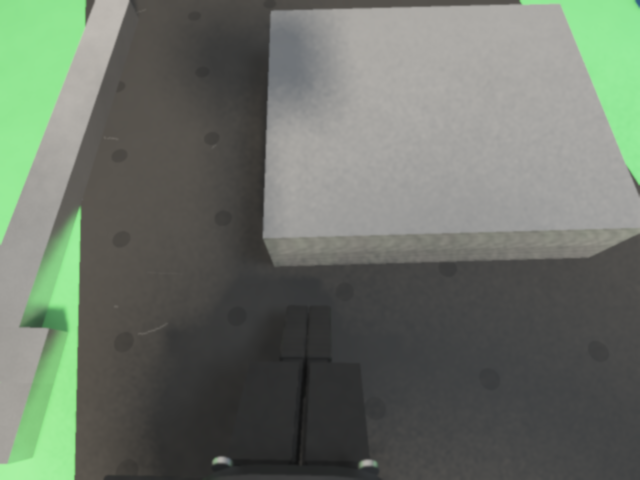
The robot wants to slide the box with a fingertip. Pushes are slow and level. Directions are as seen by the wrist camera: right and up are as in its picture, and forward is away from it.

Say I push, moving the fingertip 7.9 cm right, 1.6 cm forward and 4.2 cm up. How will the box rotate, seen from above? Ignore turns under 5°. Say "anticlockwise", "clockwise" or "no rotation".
anticlockwise

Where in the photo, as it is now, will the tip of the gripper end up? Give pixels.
[476, 229]

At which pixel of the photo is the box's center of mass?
[423, 129]

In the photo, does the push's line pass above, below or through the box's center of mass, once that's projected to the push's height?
Below it

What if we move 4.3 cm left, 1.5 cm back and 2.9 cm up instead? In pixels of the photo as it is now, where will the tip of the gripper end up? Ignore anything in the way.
[197, 260]

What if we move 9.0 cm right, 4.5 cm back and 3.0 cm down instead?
[598, 457]

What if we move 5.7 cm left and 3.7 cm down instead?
[177, 411]
